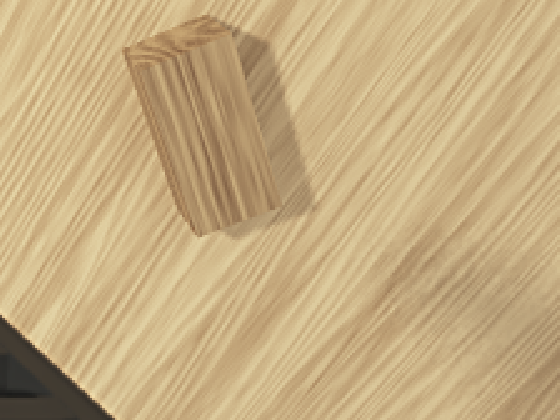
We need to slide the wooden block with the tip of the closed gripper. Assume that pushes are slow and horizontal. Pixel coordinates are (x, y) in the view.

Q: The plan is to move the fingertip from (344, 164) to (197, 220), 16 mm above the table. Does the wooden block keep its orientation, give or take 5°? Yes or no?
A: No
